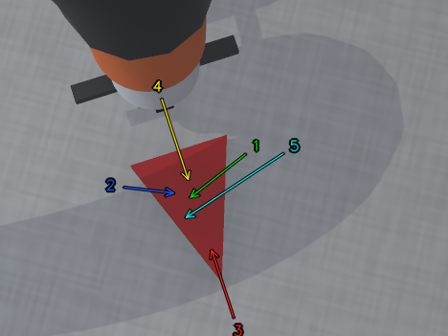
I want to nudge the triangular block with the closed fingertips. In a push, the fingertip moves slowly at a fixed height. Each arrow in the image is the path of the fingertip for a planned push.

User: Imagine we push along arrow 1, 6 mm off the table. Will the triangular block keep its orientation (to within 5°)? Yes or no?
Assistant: No
